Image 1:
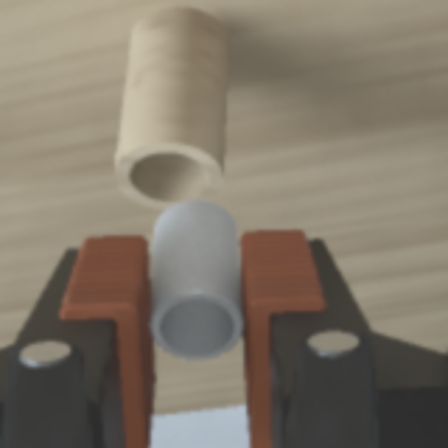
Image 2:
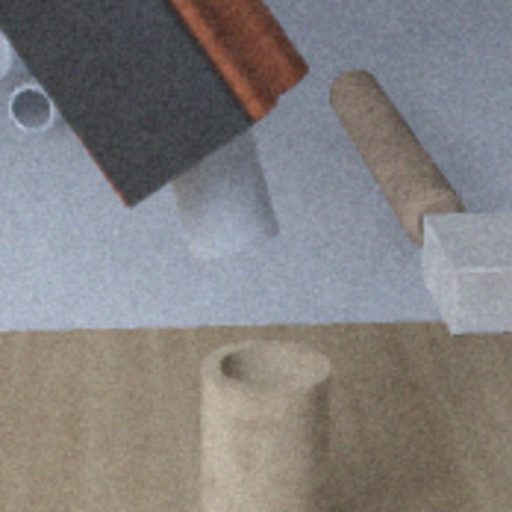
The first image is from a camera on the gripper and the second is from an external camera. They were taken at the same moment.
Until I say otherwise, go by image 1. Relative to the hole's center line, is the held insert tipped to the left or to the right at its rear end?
right

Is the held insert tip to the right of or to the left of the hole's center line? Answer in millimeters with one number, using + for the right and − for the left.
4

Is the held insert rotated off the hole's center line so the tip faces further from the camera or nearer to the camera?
further

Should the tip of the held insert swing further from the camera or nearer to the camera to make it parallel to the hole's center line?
nearer

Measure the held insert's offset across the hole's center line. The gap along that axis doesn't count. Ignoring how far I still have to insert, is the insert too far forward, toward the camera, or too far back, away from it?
It's too far forward.

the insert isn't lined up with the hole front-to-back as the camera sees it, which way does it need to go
back, away from the camera
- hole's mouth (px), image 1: [169, 177]
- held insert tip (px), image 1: [195, 234]
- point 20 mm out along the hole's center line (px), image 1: [159, 293]
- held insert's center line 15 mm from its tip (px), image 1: [196, 306]
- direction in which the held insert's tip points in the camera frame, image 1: [-0.03, -0.60, 0.80]
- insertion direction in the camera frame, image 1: [0.03, -0.82, 0.58]
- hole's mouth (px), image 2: [266, 365]
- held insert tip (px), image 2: [235, 243]
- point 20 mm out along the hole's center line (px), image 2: [268, 210]
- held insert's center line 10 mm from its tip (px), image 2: [213, 165]
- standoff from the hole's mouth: 14 mm
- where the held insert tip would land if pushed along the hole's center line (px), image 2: [234, 346]
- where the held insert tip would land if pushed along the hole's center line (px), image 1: [200, 156]
